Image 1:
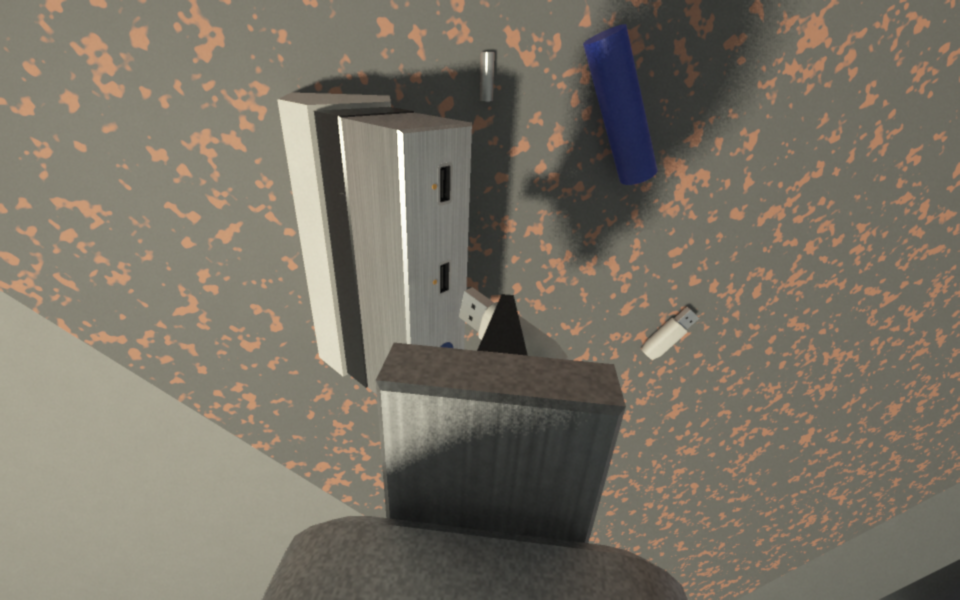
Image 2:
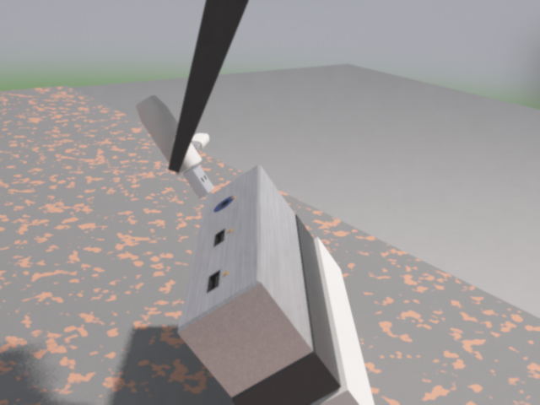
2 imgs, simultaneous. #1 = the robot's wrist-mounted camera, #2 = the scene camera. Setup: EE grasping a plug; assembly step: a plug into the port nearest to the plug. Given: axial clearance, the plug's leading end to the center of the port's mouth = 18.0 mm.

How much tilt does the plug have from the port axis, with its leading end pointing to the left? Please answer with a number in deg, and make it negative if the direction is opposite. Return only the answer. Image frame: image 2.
3

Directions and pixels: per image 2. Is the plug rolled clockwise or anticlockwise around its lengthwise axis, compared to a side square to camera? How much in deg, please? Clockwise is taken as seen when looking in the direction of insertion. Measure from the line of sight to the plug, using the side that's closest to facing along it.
16° clockwise

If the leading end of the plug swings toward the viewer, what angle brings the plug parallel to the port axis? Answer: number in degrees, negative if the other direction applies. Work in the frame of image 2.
-10

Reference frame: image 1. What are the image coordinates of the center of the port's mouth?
(444, 277)

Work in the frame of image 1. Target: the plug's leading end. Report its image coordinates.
(465, 302)

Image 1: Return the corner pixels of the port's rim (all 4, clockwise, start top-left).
(439, 265), (449, 261), (449, 289), (439, 293)

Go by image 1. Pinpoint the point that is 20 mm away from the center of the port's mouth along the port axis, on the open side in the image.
(482, 295)

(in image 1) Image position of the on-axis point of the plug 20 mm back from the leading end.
(506, 332)

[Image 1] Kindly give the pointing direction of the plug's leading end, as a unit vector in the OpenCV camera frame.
[-0.71, -0.52, 0.48]

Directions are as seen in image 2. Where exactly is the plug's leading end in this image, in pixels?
(207, 193)

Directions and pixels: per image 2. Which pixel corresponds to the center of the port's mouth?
(219, 237)

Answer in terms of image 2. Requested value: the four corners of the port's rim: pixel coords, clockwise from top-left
(215, 234), (225, 228), (223, 241), (213, 247)

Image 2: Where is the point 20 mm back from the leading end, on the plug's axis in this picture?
(178, 150)

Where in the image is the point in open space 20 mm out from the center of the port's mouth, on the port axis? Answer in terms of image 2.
(190, 199)

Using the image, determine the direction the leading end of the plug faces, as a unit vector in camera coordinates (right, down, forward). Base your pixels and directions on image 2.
[0.54, 0.83, 0.13]

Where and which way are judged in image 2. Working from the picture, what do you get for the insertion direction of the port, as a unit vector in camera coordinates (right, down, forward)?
[0.55, 0.77, 0.31]

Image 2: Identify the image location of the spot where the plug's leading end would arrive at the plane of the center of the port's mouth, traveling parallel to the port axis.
(233, 228)

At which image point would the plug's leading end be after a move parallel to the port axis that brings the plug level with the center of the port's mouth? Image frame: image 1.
(431, 285)

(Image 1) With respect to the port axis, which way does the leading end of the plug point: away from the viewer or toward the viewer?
Toward
